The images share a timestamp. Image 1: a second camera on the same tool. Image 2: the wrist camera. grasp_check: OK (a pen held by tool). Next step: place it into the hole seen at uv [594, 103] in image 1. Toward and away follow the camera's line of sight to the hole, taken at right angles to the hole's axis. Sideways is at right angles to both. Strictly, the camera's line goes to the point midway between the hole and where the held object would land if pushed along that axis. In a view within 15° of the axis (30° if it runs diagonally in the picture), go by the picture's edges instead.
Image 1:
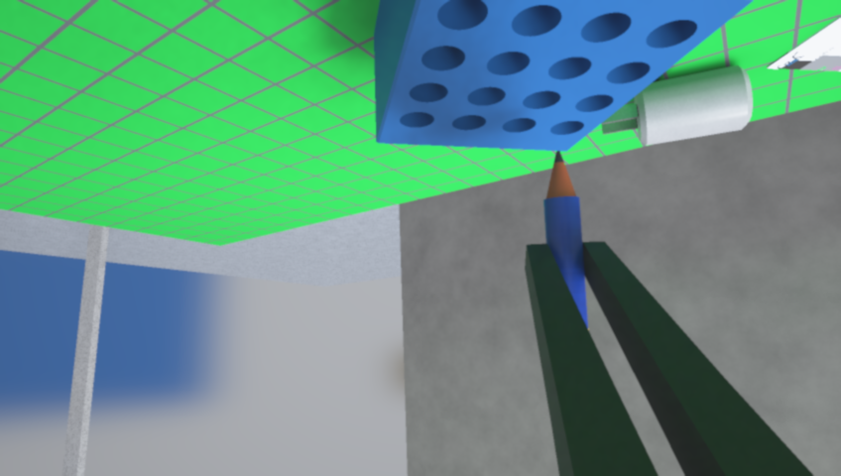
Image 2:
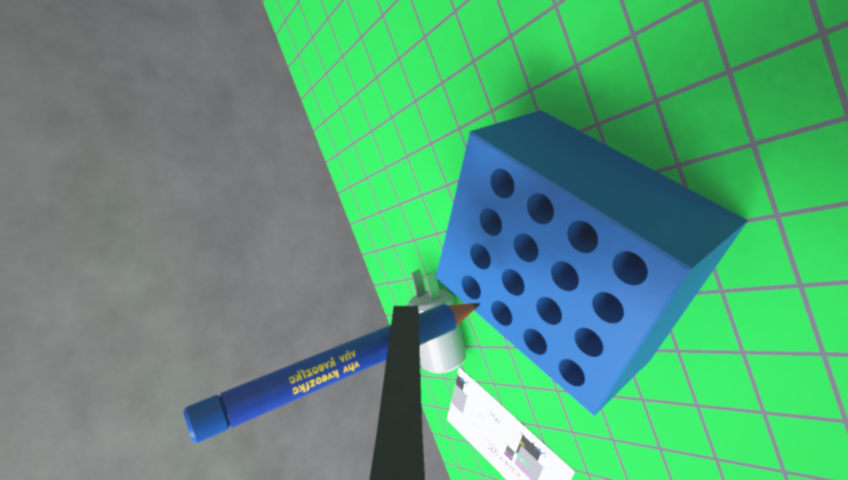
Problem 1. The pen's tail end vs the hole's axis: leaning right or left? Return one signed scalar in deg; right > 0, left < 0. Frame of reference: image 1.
-3
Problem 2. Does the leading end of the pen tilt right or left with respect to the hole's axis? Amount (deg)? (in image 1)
Right, 3°
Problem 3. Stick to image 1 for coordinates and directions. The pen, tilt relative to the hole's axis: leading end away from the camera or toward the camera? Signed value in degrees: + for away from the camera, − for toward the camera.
-9
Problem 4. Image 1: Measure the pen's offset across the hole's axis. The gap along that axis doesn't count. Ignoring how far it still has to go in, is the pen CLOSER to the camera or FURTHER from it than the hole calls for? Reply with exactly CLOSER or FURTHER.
CLOSER
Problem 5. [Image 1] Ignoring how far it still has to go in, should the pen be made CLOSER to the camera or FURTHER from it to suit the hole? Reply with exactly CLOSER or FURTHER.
FURTHER
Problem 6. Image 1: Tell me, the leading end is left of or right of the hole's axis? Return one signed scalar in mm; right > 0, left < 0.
-11.8
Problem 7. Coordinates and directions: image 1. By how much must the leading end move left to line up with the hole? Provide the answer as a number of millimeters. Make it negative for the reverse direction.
-11.8
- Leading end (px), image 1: [558, 151]
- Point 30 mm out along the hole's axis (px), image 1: [606, 197]
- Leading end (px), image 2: [479, 304]
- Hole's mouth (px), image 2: [501, 313]
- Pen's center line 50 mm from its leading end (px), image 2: [357, 355]
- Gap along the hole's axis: 15.2 mm
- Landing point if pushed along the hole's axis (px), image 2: [505, 288]
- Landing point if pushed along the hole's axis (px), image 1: [553, 104]
